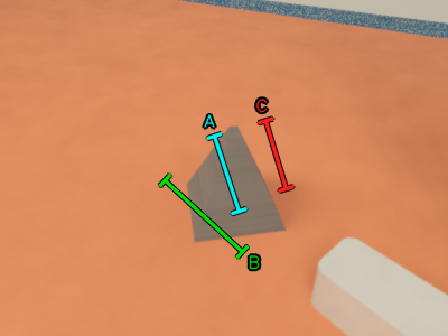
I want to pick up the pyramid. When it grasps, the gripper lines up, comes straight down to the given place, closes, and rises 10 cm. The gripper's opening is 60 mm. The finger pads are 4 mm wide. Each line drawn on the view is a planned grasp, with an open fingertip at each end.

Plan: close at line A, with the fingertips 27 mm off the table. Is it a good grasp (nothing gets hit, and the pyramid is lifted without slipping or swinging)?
Yes
